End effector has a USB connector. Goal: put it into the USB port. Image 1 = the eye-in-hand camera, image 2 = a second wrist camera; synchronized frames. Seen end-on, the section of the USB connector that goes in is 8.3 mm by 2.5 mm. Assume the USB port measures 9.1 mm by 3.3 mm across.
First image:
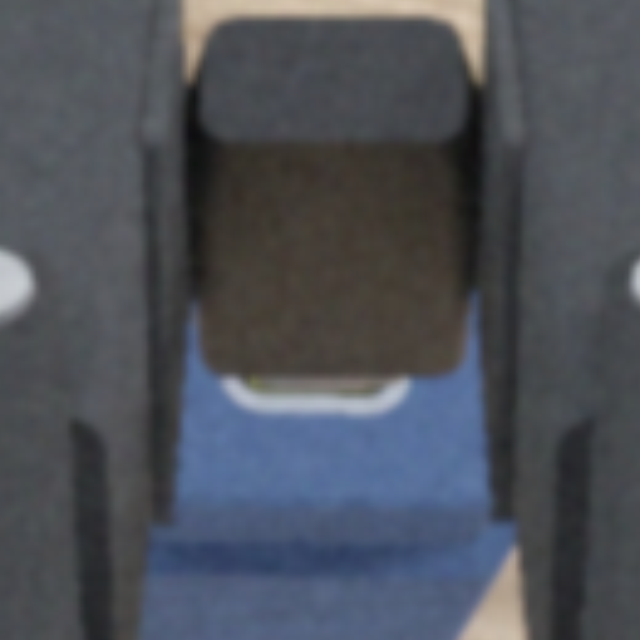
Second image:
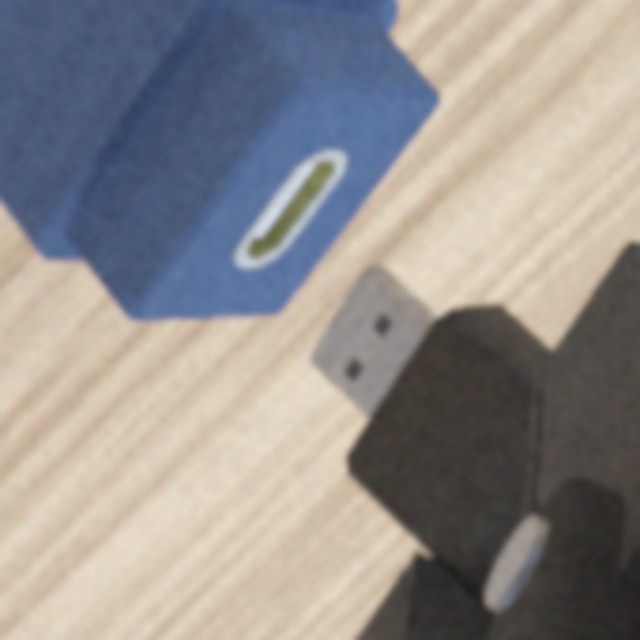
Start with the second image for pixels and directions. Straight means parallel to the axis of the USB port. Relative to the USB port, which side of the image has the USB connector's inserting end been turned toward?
Left
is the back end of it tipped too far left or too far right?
right
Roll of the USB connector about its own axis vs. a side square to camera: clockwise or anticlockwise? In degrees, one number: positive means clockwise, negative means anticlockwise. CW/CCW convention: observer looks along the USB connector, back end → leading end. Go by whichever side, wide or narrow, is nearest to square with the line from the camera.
-26
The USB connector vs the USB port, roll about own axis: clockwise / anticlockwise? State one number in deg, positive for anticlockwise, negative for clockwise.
-1
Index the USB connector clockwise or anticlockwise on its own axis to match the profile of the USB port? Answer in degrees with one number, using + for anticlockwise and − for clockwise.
1
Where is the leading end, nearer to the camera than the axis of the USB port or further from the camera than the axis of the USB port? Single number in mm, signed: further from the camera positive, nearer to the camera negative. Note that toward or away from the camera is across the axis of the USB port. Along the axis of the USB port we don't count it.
-2.6
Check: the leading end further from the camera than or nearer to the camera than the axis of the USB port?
nearer
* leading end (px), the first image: [333, 367]
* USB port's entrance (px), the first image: [315, 369]
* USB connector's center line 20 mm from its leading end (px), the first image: [333, 206]
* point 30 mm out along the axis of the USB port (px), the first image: [375, 170]
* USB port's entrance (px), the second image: [290, 209]
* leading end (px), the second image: [344, 312]
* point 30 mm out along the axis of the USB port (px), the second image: [566, 546]
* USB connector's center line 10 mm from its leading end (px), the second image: [451, 414]
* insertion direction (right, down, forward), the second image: [-0.62, -0.71, 0.32]
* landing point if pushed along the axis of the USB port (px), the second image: [260, 209]
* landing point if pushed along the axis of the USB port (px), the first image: [316, 420]
